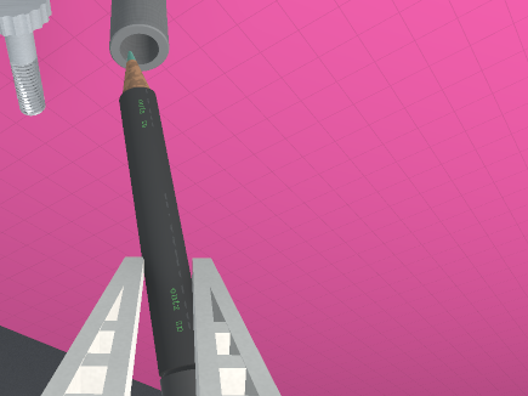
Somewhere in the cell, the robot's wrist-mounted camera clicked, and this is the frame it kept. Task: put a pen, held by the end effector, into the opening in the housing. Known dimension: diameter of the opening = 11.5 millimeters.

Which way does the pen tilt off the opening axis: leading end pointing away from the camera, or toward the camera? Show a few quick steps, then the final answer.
Leading end at (129, 52)
50 mm back along its center line: (155, 203)
If it were straight, that would be at (128, 187)
The difference has a component of 19.9 px away from the camera
At about 2.56 px/mm, that's 19.9 / 2.56 = 7.8 mm
Its tail end leans asin(7.8 / 50) = 9° that way, so its leading end points toward the camera
Final answer: toward

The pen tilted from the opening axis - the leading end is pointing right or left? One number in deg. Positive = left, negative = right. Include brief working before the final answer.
Leading end at (129, 52)
50 mm back along its center line: (155, 203)
If it were straight, that would be at (128, 187)
The difference has a component of 27.3 px right
At about 4.22 px/mm, that's 27.3 / 4.22 = 6.5 mm
Its tail end leans asin(6.5 / 50) = 7° that way, so its leading end points left
Final answer: 7

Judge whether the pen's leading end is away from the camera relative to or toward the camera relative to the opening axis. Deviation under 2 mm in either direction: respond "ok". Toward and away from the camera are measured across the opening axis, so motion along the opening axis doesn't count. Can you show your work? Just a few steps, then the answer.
Leading end at (129, 52), opening at (139, 49)
Gap along the axis ≈ 0.3 mm
Pushed straight in, it lands at (129, 51)
Its miss has a component of 2.1 px away from the camera
Scale that way ≈ 2.69 px/mm
Offset = 2.1 / 2.69 = 0.8 mm
Final answer: ok
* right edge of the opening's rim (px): (158, 49)
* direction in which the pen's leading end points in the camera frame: [-0.18, -0.81, 0.56]
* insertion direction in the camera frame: [-0.06, -0.71, 0.70]
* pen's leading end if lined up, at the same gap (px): (139, 50)
